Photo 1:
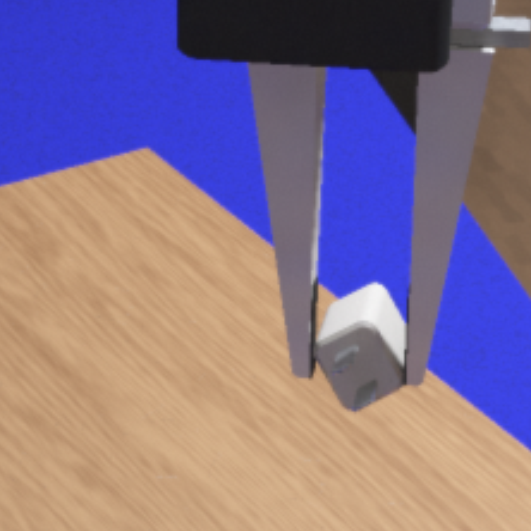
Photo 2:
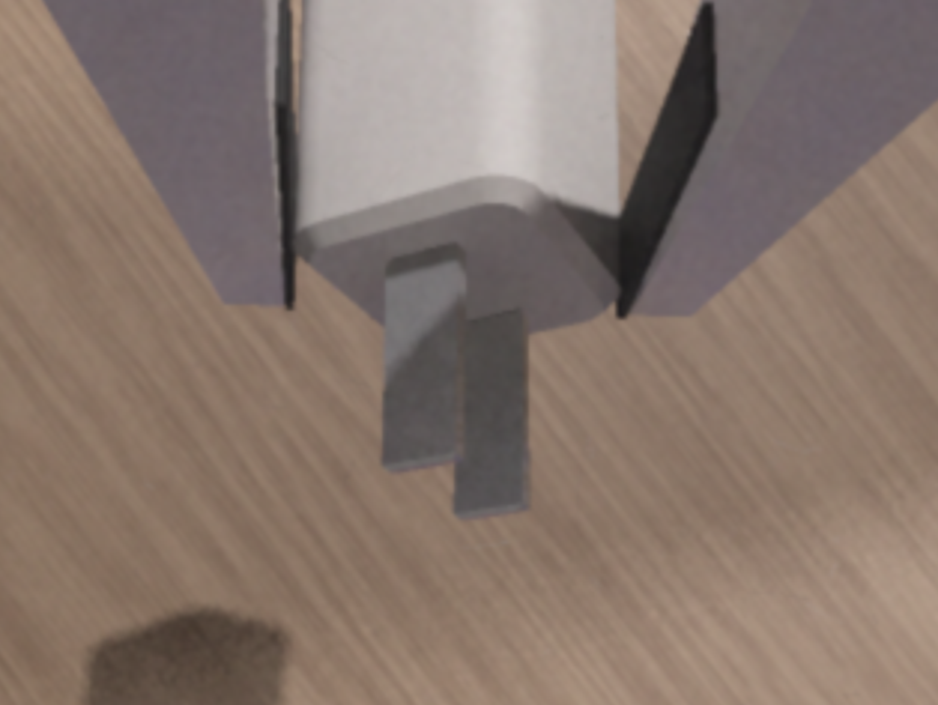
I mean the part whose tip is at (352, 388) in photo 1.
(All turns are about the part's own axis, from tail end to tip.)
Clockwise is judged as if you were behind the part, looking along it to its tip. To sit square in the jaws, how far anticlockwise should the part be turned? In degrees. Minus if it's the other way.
31
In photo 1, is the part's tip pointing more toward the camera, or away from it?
toward
